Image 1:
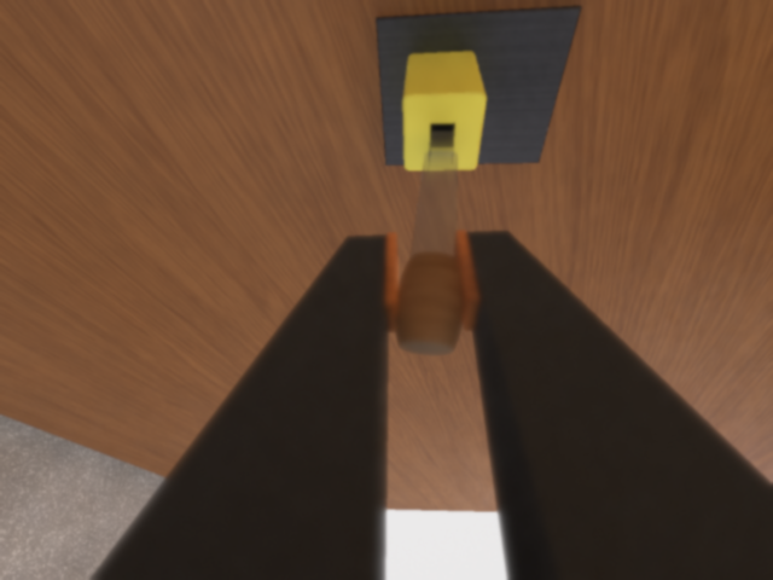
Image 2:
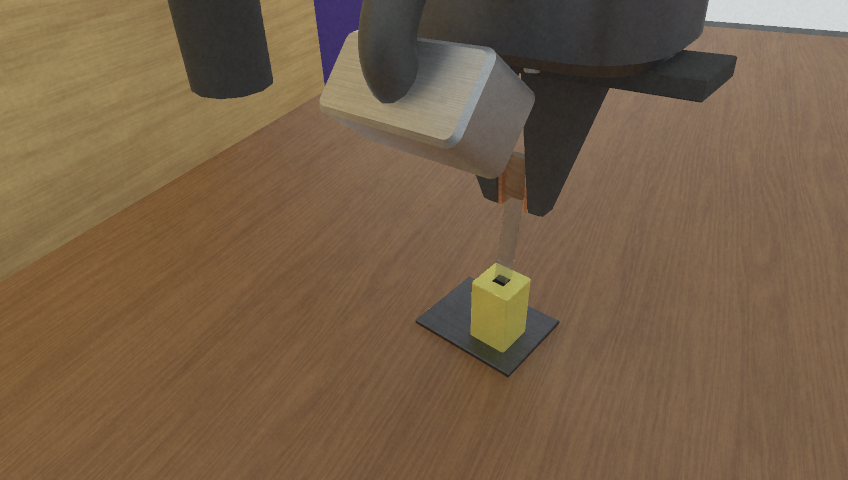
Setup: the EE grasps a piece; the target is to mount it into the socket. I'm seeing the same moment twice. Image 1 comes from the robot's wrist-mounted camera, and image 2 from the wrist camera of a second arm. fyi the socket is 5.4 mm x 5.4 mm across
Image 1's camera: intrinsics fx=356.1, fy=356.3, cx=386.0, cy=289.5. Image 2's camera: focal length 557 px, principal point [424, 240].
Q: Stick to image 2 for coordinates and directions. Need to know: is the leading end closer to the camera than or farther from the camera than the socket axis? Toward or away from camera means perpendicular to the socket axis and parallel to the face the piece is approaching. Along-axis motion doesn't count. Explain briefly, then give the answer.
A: Image 2: leading end at [503, 278], socket at [501, 280]
Image 1: leading end at [442, 141], socket at [442, 135]
Let g be the gap along the axis, d the offset away from image 2's camera, and s the offset to the right in image 2
s ≈ 0.6 mm
In image 2 it looks 1.0 mm out along the axis: 0.78 g + 0.63 d = 1.0
In image 1 it looks 1.3 mm out along the axis: 0.42 g + 0.82 d + 0.39 s = 1.3
Solving: g = 0.4 mm, d = 1.1 mm
So: farther
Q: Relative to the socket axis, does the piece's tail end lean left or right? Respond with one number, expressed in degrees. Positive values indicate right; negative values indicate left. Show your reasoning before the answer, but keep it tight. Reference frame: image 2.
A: Leading end at [503, 278]
50 mm back along its center line: [518, 172]
If it were straight, that would be at [510, 169]
The difference has a component of 7.2 px right
At about 2.83 px/mm, that's 7.2 / 2.83 = 2.5 mm
Its tail end leans asin(2.5 / 50) = 3° that way, so its leading end points left
So: 3
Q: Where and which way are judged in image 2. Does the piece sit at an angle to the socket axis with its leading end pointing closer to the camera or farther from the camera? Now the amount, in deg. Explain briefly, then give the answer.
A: Leading end at [503, 278]
50 mm back along its center line: [518, 172]
If it were straight, that would be at [510, 169]
The difference has a component of 2.2 px closer to the camera
At about 1.32 px/mm, that's 2.2 / 1.32 = 1.7 mm
Its tail end leans asin(1.7 / 50) = 2° that way, so its leading end points farther from the camera
So: farther, 2°
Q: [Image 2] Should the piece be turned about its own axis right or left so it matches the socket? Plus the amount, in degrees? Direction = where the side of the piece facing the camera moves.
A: 0°
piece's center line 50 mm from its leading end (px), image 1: [429, 306]
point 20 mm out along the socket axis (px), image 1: [444, 182]
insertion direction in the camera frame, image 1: [0.08, -0.74, 0.66]
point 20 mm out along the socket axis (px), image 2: [504, 240]
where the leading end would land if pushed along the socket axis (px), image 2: [503, 278]
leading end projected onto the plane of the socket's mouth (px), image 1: [442, 141]
